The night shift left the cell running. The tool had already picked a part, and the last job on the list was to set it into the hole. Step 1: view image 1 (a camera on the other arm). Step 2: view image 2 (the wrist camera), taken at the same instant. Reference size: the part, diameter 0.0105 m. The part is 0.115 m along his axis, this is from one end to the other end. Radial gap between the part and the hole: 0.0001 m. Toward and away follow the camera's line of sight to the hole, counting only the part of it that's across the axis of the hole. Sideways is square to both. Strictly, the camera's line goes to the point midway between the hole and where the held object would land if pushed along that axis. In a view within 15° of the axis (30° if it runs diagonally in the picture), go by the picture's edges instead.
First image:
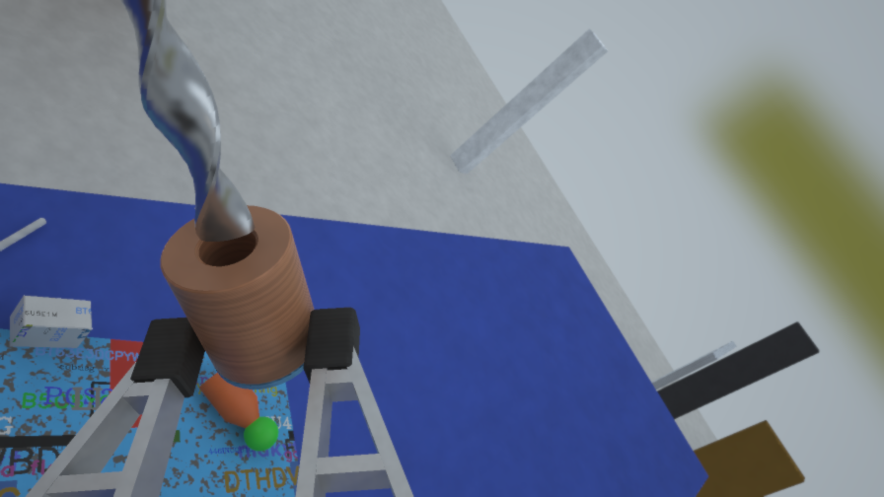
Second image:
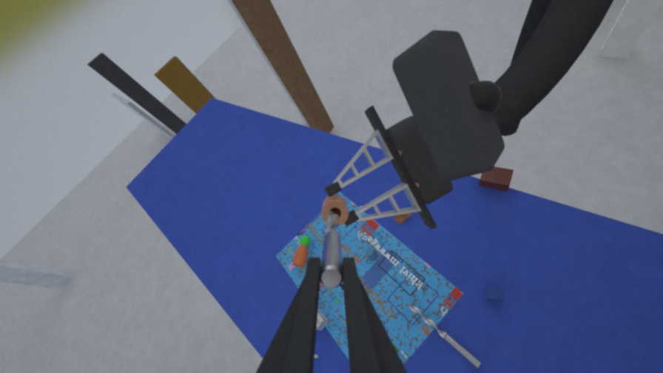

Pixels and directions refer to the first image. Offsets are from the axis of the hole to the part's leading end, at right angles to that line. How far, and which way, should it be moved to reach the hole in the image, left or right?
0.9 mm left
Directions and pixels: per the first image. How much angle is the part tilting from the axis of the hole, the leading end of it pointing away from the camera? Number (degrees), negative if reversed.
1
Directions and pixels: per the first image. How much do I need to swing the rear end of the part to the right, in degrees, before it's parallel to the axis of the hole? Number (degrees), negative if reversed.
-1
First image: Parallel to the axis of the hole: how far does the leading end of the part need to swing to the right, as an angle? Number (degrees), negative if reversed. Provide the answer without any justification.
1
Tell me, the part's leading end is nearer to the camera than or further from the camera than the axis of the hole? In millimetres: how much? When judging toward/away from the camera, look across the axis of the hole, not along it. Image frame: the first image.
further, 2.0 mm
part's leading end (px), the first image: [227, 232]
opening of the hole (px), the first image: [226, 244]
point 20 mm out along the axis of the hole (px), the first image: [190, 157]
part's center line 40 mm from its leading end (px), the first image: [151, 24]
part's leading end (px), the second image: [333, 215]
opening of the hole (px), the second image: [335, 213]
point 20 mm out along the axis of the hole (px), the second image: [335, 219]
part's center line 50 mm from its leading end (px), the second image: [332, 232]
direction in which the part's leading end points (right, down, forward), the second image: [0.01, -0.12, 0.99]
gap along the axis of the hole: 1.2 mm
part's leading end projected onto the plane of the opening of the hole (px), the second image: [333, 214]
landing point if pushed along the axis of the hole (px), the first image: [229, 236]
